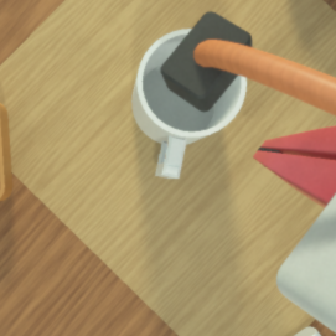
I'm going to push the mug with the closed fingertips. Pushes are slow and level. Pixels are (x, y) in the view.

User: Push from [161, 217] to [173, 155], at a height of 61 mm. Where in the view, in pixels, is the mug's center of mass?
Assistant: [179, 102]

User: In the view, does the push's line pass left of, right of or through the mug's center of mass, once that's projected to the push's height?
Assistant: Through it

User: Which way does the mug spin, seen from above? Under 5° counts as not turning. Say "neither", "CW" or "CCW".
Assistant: neither
